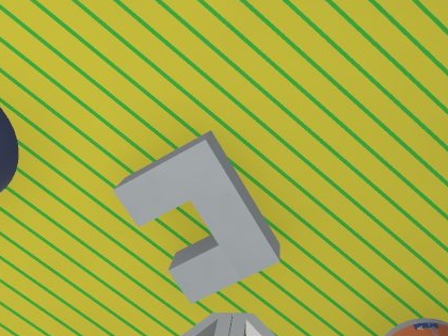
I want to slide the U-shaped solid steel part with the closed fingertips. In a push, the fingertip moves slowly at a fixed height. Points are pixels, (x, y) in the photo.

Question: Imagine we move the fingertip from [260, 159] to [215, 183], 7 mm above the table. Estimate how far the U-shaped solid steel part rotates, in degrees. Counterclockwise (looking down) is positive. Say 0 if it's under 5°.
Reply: 22
